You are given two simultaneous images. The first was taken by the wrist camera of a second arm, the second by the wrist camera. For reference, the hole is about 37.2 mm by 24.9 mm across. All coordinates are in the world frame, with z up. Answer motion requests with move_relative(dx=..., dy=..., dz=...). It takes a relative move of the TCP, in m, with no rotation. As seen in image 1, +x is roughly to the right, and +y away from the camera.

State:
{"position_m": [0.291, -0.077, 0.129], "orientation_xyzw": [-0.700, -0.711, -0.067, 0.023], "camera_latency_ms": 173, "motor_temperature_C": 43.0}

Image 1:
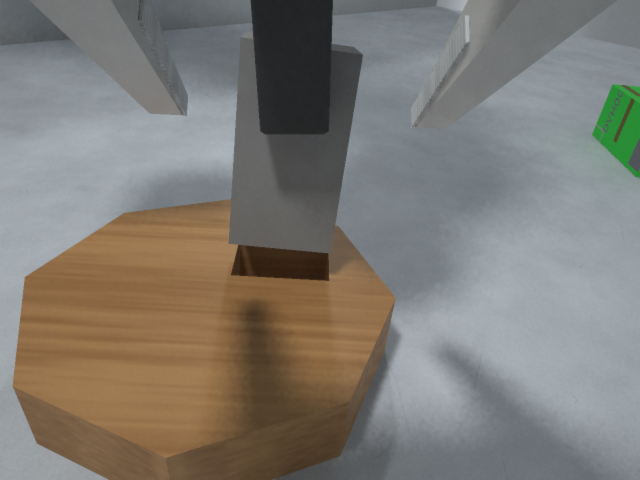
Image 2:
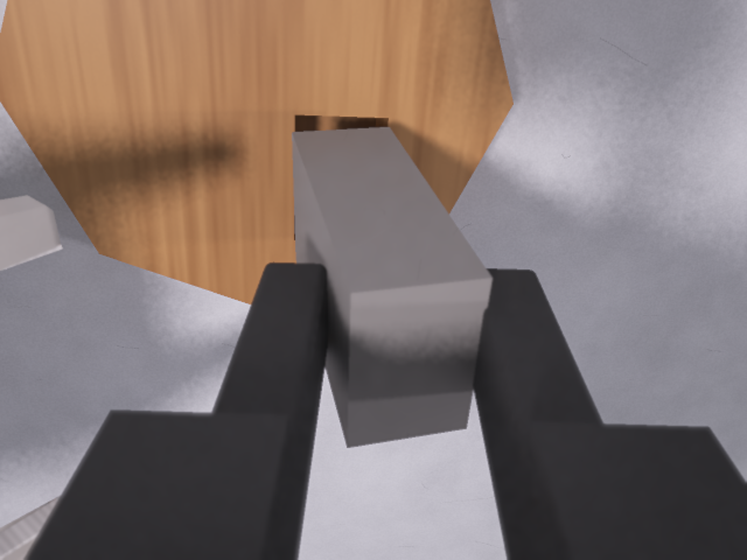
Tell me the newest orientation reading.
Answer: [-0.700, -0.711, -0.067, 0.023]
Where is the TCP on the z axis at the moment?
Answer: 0.129
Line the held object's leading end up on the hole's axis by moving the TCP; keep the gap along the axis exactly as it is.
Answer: move_relative(dx=0.001, dy=0.001, dz=0.000)
